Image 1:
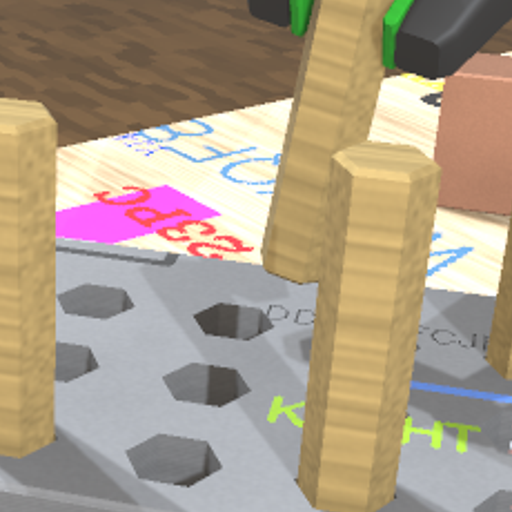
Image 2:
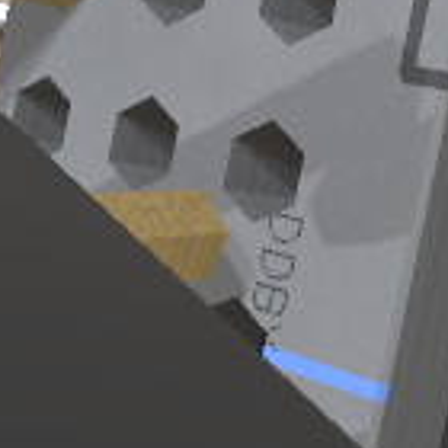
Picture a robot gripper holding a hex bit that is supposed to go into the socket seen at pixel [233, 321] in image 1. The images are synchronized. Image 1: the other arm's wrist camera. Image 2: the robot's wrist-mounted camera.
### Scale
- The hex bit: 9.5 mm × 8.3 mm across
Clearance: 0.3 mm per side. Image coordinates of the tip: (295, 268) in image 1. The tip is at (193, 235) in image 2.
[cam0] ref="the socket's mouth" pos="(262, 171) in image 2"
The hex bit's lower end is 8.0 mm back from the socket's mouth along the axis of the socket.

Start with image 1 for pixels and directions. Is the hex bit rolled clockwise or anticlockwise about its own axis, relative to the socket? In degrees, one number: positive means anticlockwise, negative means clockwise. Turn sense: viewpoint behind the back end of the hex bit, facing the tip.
-15
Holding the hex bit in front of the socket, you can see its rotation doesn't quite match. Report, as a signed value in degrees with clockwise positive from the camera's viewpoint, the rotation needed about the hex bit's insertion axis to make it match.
-15 degrees
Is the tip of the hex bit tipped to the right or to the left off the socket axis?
Left
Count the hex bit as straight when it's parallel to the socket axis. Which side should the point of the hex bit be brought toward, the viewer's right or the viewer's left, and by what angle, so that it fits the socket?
The viewer's right, 7°
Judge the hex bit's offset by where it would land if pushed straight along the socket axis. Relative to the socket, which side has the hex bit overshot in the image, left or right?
Right
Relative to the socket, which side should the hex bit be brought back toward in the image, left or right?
Left
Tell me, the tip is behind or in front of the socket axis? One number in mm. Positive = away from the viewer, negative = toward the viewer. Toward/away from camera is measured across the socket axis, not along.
-0.9
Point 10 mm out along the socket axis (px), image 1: (239, 245)
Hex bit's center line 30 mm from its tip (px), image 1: (353, 18)
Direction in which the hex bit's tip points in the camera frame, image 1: [-0.15, 0.86, 0.48]
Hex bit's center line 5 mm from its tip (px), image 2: (156, 237)
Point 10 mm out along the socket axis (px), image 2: (193, 160)
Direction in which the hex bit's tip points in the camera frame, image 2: [0.79, 0.00, 0.61]
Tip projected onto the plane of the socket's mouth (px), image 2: (248, 241)
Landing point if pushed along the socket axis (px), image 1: (289, 329)
